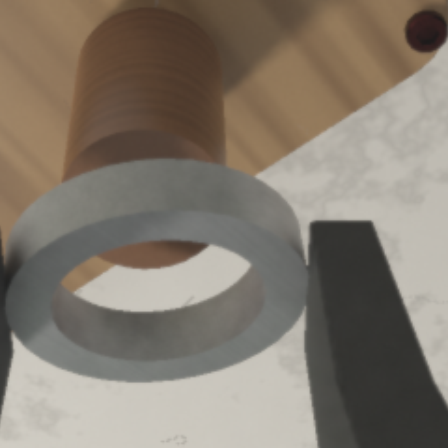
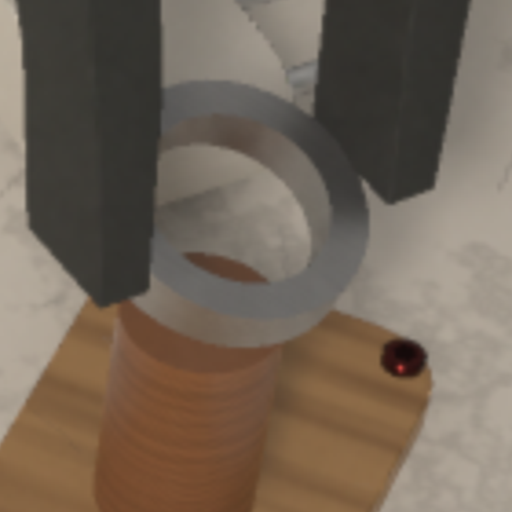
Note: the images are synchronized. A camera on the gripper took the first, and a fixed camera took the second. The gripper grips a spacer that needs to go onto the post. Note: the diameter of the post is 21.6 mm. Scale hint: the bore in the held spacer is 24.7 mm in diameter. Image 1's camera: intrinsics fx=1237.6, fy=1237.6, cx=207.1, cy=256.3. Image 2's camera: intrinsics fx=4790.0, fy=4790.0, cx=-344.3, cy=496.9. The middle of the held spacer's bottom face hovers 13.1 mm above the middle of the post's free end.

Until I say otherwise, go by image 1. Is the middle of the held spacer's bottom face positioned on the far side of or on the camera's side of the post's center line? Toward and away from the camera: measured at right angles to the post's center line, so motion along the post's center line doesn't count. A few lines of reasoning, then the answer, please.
Image 1: leading end at (154, 253), post at (144, 202)
Image 2: leading end at (217, 228), post at (202, 312)
Let g be the gap along the axis, d the offset away from image 1's camera, and s the offset to the right in image 1
s ≈ 1.4 mm
In image 1 it looks 6.0 mm out along the axis: 0.57 g + 0.82 d - 0.01 s = 6.0
In image 2 it looks 10.8 mm out along the axis: 0.71 g - 0.58 d + 0.4 s = 10.8
Solving: g = 13.0 mm, d = -1.7 mm
Answer: Camera's side

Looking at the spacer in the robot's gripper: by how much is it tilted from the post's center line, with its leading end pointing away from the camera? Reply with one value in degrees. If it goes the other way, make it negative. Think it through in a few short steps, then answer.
If it were straight, the spacer would be seen about 37° from end-on
It's seen about 54° from end-on
Its rear end leans 54 - 37 = 17° away from the camera, so its leading end points towards the camera
Answer: -17

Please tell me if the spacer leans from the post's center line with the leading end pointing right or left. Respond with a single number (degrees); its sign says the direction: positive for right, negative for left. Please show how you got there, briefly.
Leading end at (154, 253)
10 mm back along its center line: (160, 324)
If it were straight, that would be at (152, 307)
The difference has a component of 8.8 px right
At about 8.88 px/mm, that's 8.8 / 8.88 = 1.0 mm
Its rear end leans asin(1.0 / 10) = 6° that way, so its leading end points left
Answer: -6
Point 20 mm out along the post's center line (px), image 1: (140, 300)
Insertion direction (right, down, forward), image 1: [-0.02, -0.60, 0.80]
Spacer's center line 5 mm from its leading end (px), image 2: (231, 207)
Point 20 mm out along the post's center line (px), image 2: (220, 200)
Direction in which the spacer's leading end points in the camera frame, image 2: [-0.23, 0.47, 0.85]
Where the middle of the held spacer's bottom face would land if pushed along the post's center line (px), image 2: (206, 301)
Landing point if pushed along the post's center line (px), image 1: (155, 191)

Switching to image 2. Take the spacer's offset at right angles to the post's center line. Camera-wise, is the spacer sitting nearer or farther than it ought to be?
farther

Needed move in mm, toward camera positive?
2.2 mm

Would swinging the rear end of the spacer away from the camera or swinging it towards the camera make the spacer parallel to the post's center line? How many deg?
11 deg away

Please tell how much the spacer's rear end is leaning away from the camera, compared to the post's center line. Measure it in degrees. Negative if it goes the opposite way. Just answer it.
-11
